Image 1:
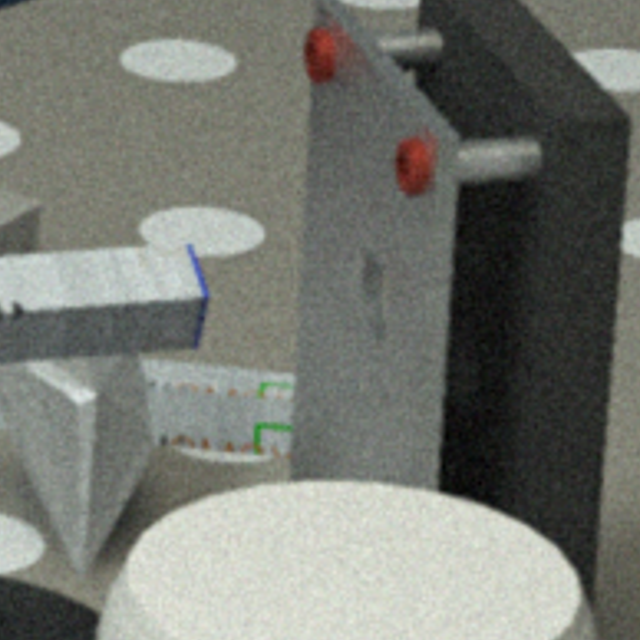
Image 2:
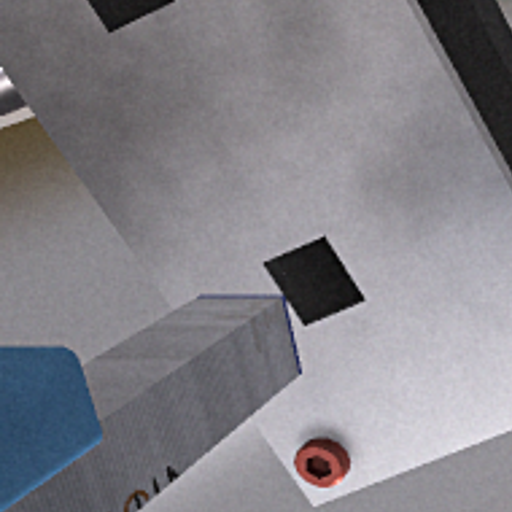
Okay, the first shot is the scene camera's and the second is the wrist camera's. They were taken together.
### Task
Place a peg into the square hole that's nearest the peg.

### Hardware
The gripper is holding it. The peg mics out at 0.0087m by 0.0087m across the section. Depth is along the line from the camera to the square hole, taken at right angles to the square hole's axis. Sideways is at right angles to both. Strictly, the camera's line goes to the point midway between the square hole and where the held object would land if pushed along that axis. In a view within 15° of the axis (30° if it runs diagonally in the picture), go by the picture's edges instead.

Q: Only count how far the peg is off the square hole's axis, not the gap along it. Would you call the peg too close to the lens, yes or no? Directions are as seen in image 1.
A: No

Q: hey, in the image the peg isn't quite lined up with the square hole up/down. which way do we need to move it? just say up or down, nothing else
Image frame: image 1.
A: down
